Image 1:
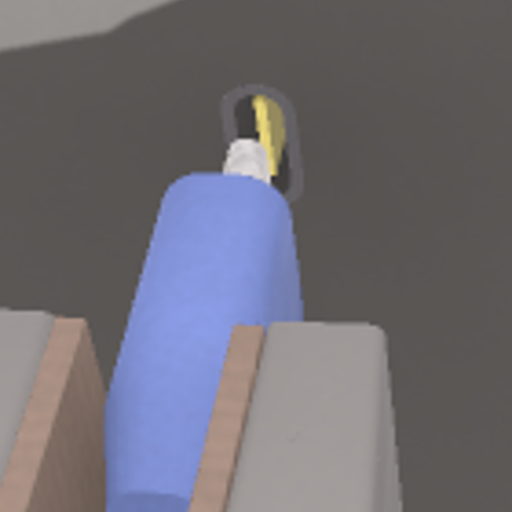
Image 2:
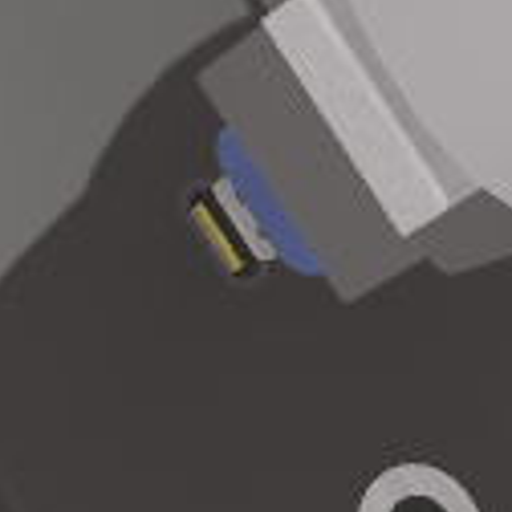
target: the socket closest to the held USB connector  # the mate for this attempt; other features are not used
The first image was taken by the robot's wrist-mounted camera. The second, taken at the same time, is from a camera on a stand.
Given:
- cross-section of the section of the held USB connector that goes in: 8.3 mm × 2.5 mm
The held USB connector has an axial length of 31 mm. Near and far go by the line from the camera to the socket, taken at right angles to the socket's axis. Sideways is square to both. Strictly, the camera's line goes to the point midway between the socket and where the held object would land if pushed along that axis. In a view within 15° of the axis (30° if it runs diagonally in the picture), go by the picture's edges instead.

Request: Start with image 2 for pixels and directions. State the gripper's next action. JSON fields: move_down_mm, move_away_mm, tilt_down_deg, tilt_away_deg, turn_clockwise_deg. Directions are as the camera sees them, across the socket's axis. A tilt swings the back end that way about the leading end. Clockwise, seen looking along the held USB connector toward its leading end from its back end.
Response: {"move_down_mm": 0.0, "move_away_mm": 0.0, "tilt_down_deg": 0, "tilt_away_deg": 0, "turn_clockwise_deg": 0}
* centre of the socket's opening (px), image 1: (263, 146)
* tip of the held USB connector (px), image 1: (254, 183)
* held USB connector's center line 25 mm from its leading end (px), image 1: (186, 467)
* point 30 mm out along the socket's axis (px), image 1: (179, 482)
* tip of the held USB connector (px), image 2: (243, 220)
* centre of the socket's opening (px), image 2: (223, 233)
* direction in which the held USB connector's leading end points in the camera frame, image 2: [-0.63, 0.36, 0.68]
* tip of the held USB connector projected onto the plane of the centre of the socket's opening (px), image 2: (223, 233)
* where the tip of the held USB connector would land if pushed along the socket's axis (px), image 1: (263, 147)
